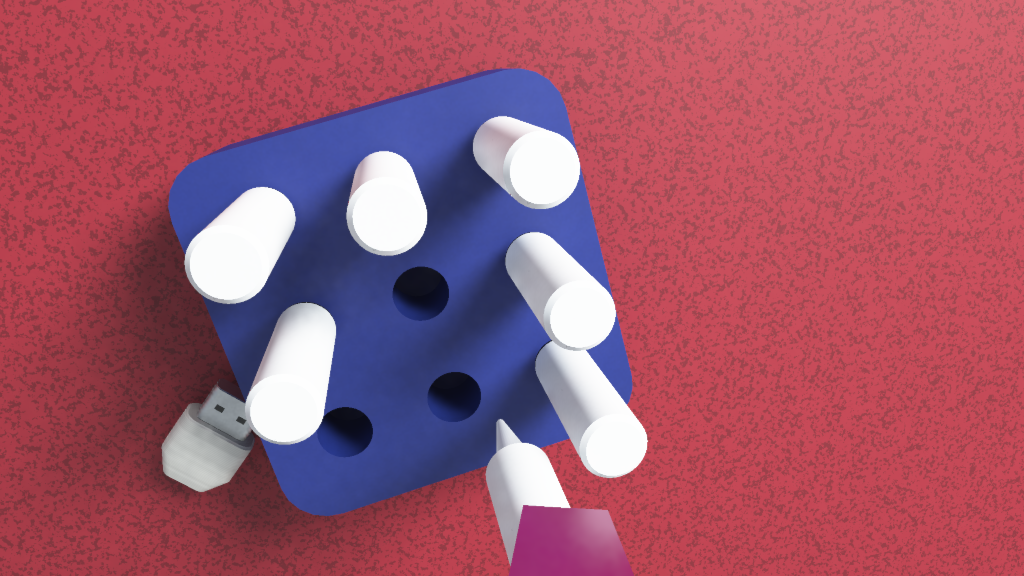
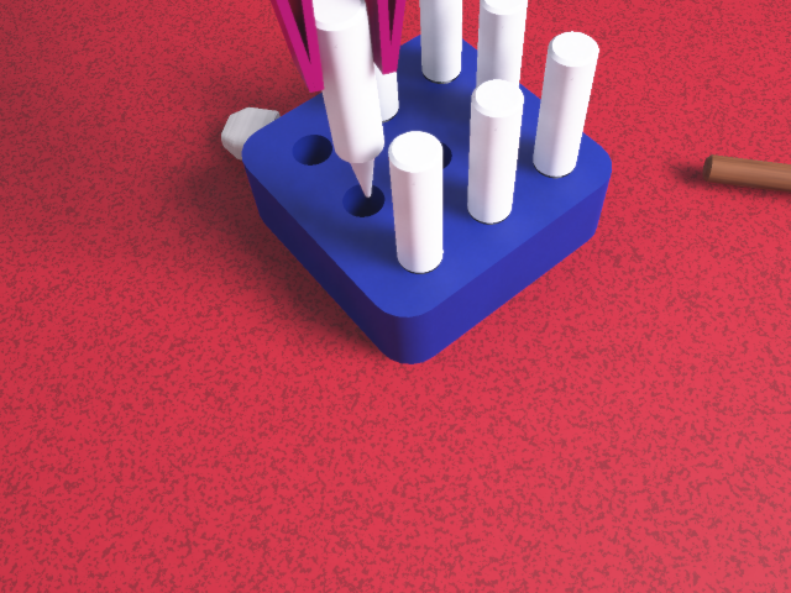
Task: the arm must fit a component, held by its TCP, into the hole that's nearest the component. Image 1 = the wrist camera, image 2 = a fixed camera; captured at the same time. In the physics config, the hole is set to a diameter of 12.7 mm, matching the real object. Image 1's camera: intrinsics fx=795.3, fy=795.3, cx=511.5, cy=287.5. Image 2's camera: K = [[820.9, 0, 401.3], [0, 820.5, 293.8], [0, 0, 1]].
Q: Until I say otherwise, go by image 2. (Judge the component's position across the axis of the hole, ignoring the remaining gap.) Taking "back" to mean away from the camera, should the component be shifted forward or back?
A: back
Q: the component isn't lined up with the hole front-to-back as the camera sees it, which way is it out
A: forward, toward the camera
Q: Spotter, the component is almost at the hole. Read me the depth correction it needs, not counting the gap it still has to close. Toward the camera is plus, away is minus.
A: -9 mm
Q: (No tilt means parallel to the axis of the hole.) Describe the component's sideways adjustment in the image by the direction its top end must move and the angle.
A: Right, 2°
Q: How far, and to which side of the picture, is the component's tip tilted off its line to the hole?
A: 2° to the right
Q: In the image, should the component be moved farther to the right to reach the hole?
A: No
